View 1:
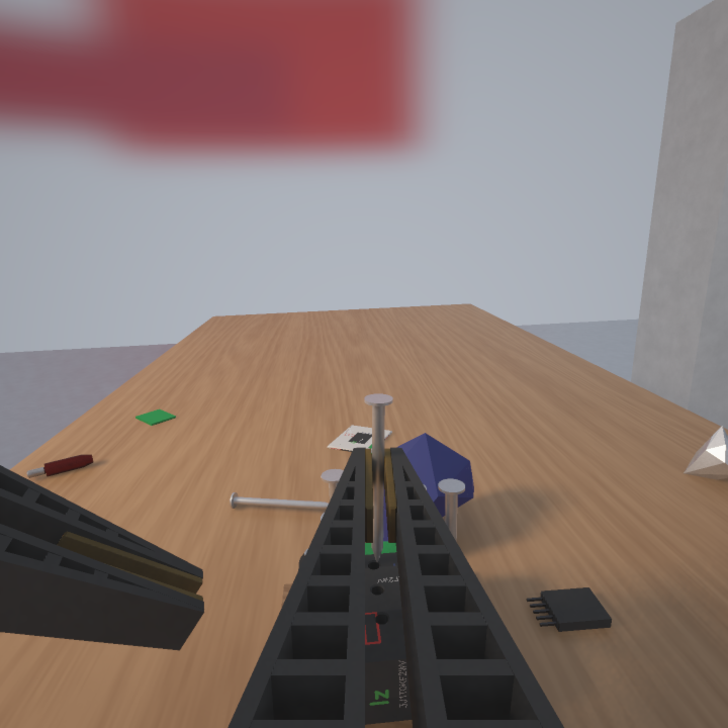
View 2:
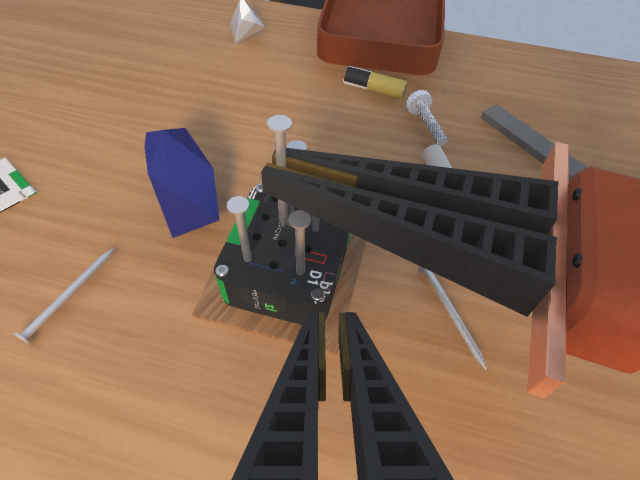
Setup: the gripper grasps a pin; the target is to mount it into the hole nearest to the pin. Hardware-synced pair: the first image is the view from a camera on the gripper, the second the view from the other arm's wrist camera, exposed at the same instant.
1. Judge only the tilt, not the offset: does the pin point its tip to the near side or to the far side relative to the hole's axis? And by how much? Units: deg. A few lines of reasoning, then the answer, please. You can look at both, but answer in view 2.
If it were straight, the pin would be seen about 37° from end-on
It's seen about 39° from end-on
Its back end leans 39 - 37 = 2° to the far side, so its tip points to the near side
So: near side, 2°
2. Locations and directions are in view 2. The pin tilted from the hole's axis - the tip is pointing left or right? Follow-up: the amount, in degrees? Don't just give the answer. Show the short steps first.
Tip at (283, 227)
50 mm back along its center line: (280, 152)
If it were straight, that would be at (279, 155)
The difference has a component of 1.8 px right
At about 2.38 px/mm, that's 1.8 / 2.38 = 0.8 mm
Its back end leans asin(0.8 / 50) = 1° that way, so its tip points left
So: left, 1°
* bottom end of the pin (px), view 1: (377, 561)
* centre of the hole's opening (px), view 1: (377, 589)
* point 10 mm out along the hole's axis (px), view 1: (376, 567)
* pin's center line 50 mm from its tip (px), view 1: (378, 440)
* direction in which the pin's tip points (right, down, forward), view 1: [0.00, 0.96, 0.28]
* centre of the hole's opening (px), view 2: (282, 242)
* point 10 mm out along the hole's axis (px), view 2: (281, 231)
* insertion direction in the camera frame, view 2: [-0.03, 0.58, 0.81]
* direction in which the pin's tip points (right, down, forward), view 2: [-0.04, 0.61, 0.79]
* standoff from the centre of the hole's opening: 13.5 mm
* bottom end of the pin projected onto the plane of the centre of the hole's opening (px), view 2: (284, 242)
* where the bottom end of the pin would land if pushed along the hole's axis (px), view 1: (378, 591)
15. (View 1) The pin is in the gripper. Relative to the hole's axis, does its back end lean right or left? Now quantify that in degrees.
right, 2°
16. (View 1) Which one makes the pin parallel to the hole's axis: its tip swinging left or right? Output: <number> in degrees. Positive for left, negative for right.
-2
